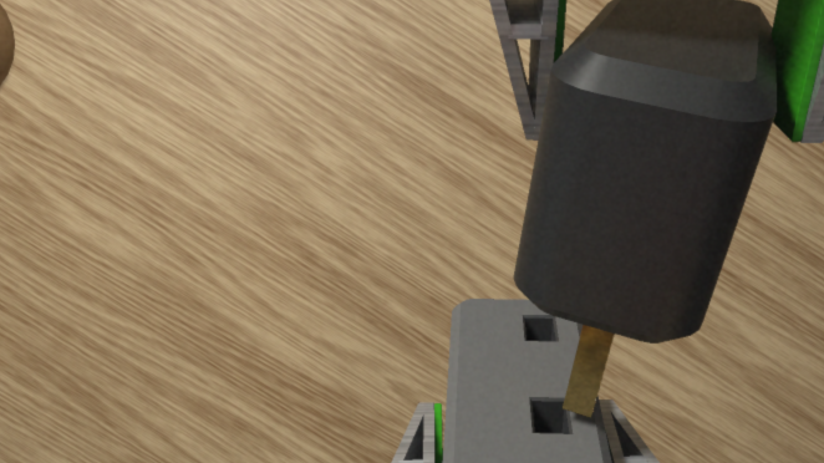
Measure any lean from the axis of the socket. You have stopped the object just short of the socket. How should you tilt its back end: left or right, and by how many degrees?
Left, 7°

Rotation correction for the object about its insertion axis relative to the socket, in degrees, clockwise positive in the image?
-18

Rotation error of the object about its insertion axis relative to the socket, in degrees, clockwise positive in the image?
+18

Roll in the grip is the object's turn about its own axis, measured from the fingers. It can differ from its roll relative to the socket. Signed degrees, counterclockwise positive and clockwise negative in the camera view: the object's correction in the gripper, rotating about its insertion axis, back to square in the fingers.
18°

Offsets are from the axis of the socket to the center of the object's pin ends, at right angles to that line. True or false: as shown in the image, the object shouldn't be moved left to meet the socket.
False

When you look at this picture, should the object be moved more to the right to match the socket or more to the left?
left
